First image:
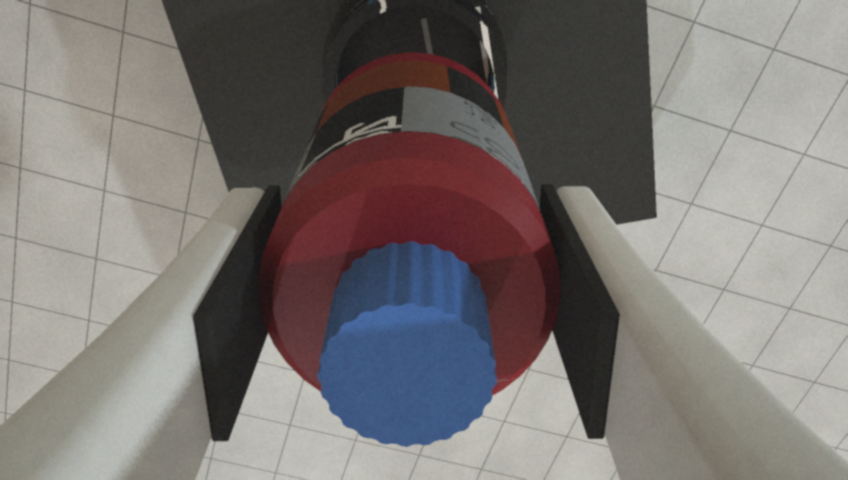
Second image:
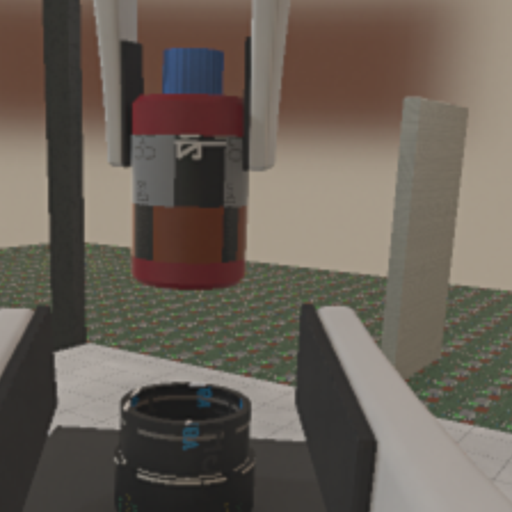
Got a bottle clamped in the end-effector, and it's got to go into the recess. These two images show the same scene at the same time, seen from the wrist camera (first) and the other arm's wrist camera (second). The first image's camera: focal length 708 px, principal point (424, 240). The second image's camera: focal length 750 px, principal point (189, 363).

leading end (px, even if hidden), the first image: (413, 147)
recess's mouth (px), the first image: (414, 89)
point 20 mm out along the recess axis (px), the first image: (414, 116)
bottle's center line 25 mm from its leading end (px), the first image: (412, 206)
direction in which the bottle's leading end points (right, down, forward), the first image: [0.00, -0.46, 0.89]
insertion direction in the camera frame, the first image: [-0.01, -0.46, 0.89]
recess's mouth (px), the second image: (185, 401)
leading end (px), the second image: (188, 281)
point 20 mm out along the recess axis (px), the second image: (187, 339)
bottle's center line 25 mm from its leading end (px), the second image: (190, 196)
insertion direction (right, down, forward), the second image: [-0.02, 0.96, 0.27]
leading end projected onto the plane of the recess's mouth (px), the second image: (185, 401)
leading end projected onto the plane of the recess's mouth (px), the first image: (414, 89)
